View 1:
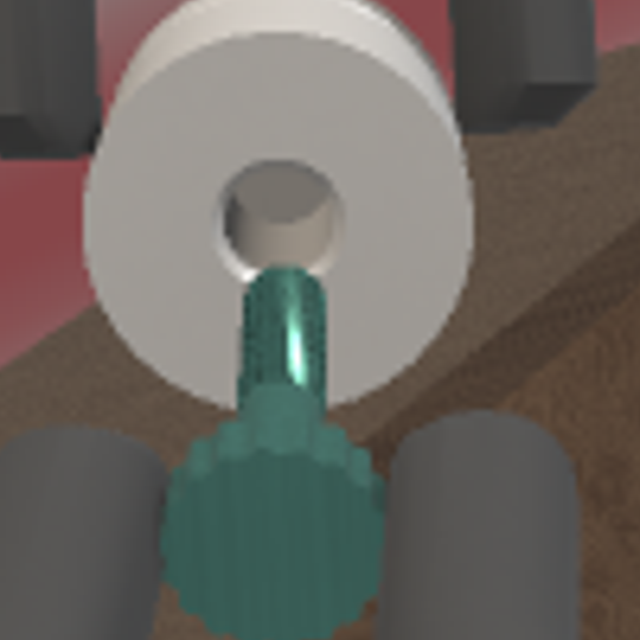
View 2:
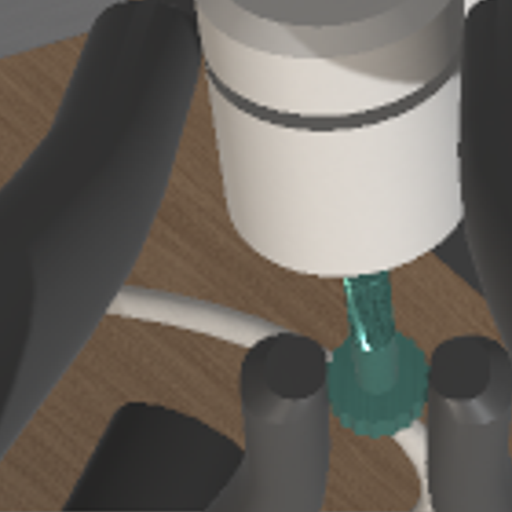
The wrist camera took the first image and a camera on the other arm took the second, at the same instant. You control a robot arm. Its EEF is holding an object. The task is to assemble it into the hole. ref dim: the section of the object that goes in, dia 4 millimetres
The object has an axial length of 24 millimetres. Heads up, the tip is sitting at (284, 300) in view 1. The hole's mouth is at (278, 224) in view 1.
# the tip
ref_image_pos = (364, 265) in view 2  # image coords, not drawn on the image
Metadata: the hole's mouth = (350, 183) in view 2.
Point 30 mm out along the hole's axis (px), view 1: (270, 362)
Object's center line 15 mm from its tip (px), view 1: (279, 449)
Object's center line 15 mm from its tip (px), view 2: (374, 347)
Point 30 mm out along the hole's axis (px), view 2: (374, 419)
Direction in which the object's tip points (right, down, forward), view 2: [0.03, -0.62, -0.79]
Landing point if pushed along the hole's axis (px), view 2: (355, 170)
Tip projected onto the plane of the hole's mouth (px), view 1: (287, 252)

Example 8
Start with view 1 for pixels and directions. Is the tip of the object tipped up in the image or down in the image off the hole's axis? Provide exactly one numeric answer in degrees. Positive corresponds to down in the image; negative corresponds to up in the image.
-13

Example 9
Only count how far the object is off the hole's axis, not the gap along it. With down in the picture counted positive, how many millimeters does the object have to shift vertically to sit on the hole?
-1.4 mm

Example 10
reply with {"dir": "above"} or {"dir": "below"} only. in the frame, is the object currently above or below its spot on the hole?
{"dir": "below"}

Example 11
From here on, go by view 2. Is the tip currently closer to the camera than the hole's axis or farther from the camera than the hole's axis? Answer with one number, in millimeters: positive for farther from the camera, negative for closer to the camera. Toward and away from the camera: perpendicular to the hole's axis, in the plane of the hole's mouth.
1.4

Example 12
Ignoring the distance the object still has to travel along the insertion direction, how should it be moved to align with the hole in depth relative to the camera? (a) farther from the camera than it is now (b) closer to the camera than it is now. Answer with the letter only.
b
